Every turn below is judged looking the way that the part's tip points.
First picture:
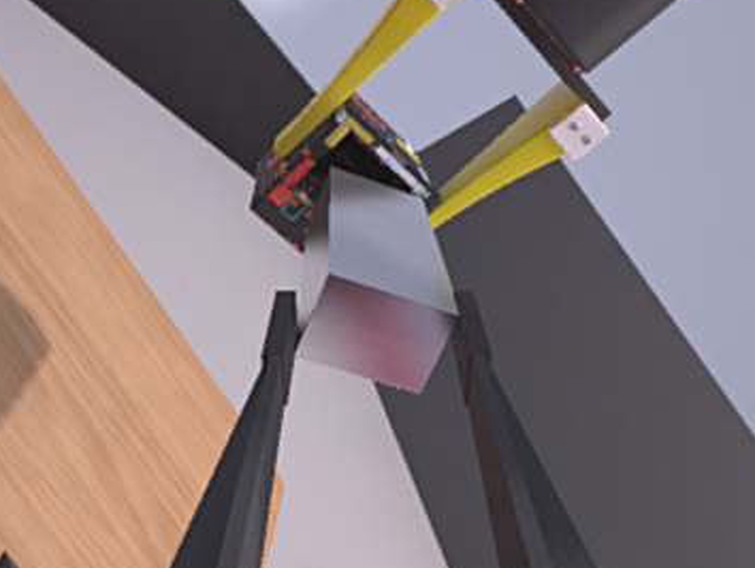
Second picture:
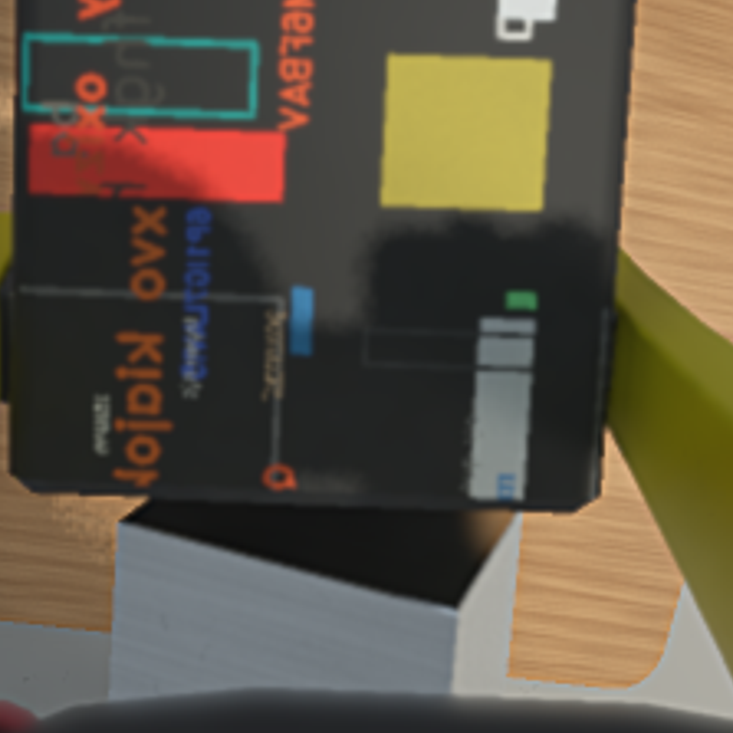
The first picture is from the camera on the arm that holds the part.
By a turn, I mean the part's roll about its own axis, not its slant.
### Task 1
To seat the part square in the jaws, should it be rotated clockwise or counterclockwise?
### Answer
Counterclockwise
